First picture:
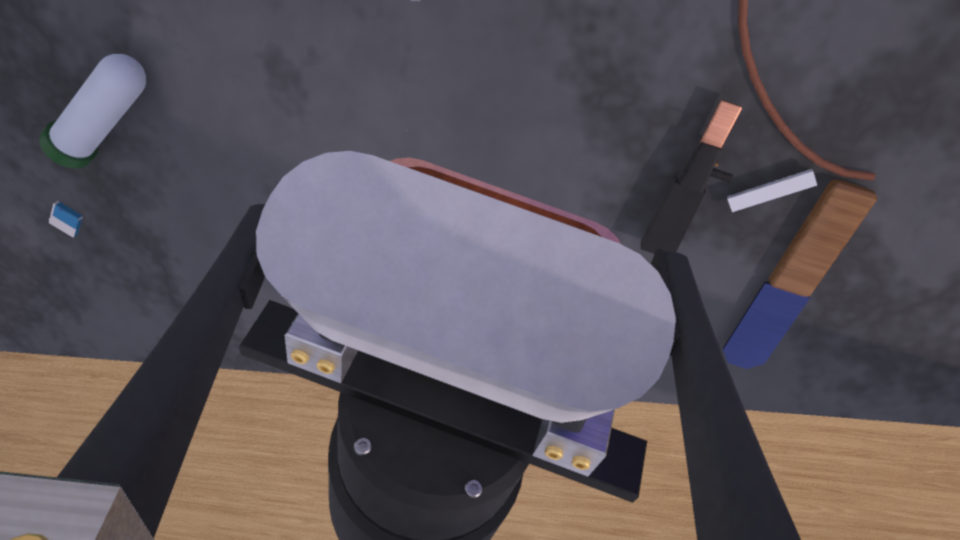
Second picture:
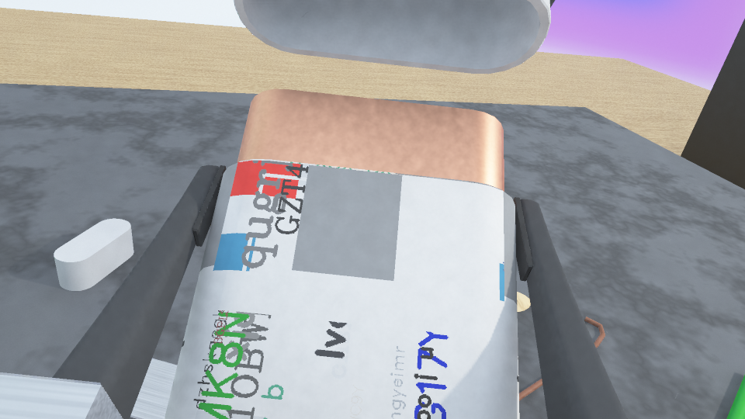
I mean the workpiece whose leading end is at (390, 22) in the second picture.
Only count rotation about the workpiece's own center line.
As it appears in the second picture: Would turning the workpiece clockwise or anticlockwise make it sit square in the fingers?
clockwise

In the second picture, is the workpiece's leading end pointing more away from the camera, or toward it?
toward
